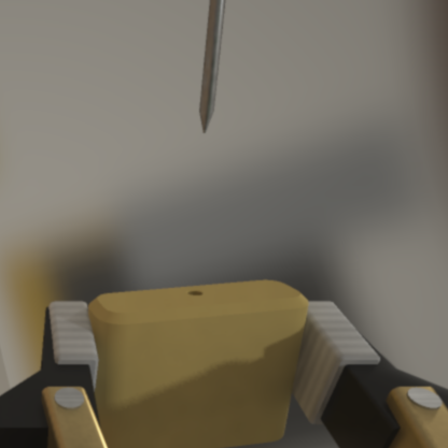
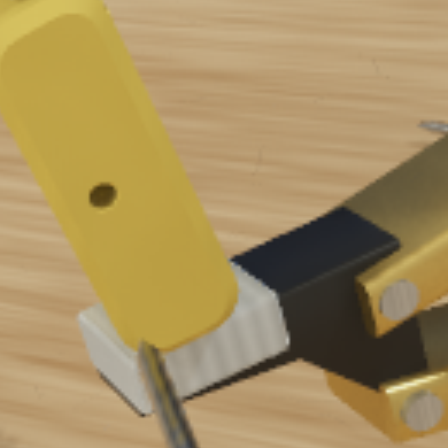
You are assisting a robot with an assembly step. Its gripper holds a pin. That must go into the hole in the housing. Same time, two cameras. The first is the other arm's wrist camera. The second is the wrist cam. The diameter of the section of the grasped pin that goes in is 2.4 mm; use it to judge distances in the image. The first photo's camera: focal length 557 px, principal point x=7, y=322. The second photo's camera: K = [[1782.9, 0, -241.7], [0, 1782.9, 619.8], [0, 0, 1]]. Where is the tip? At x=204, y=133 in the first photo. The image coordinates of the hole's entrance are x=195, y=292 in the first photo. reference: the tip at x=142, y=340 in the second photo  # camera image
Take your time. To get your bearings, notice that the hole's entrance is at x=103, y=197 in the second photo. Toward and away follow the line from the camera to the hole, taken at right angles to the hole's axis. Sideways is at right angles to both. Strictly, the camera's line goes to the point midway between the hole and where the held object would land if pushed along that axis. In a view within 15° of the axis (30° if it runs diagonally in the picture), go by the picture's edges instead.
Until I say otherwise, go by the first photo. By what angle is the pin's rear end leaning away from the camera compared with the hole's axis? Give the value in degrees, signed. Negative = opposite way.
0

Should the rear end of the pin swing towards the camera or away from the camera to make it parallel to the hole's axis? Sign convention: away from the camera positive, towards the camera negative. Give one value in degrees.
0

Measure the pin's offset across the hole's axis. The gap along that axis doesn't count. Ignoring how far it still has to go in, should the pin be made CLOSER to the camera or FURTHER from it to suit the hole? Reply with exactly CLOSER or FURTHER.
CLOSER

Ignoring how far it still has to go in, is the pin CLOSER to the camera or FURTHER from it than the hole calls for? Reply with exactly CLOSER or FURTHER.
FURTHER
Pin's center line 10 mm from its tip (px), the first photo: x=210, y=70
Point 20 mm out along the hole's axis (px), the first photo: x=206, y=188
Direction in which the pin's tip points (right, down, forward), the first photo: [0.03, 0.92, 0.39]
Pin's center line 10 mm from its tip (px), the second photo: x=162, y=394
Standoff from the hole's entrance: 29.3 mm
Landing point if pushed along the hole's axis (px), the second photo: x=91, y=208
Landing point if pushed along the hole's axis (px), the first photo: x=188, y=290

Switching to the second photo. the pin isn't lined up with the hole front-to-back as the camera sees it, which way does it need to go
forward, toward the camera

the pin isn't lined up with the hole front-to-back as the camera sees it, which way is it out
back, away from the camera
